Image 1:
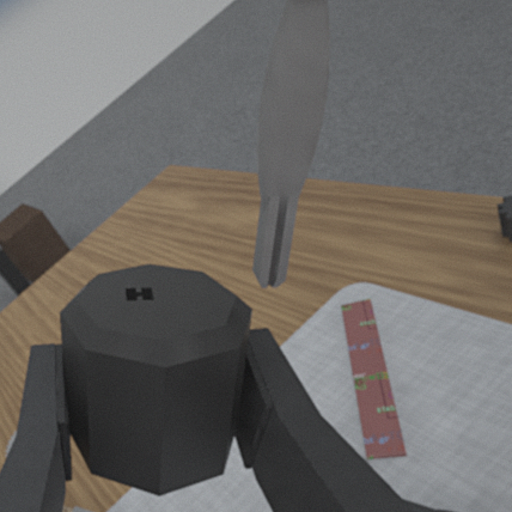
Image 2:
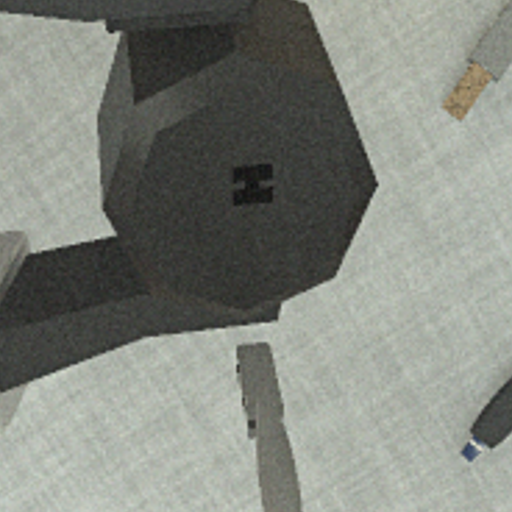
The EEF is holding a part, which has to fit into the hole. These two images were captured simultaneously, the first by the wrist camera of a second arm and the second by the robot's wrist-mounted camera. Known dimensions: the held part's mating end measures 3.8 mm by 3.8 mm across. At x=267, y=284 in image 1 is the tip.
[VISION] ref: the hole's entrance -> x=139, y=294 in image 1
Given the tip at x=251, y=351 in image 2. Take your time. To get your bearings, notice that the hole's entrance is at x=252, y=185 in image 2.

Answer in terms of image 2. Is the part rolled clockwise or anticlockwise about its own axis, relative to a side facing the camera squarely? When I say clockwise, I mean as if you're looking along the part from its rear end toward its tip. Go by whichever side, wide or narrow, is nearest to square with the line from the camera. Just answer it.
clockwise
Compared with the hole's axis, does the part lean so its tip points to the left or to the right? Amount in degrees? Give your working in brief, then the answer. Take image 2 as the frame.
Tip at x=251, y=351
20 mm back along its center line: x=272, y=456
If it were straight, that would be at x=273, y=457
The difference has a component of 0.2 px to the left
At about 9.68 px/mm, that's 0.2 / 9.68 = 0.0 mm
Its rear end leans asin(0.0 / 20) = 0° that way
Answer: 0 deg
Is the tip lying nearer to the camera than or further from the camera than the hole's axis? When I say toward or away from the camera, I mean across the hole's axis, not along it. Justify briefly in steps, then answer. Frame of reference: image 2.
Image 2: tip at x=251, y=351, hole at x=252, y=185
Image 1: tip at x=267, y=284, hole at x=139, y=294
Let g be the gap along the axis, d the offset away from image 2's camera, and s the offset to the right in image 2
s ≈ -4.0 mm
In image 2 it looks 17.3 mm out along the axis: 0.44 g + 0.9 d + 0.03 s = 17.3
In image 1 it looks 1.7 mm out along the axis: 0.88 g + 0.12 d + 0.45 s = 1.7
Solving: g = 1.4 mm, d = 18.7 mm
Answer: further
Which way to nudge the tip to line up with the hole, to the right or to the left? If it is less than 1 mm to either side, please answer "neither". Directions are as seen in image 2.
right
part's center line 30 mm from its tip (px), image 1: x=297, y=67
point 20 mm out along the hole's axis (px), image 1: x=141, y=165
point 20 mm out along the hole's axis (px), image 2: x=276, y=282
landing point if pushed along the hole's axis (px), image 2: x=250, y=344
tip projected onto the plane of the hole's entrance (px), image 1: x=266, y=293
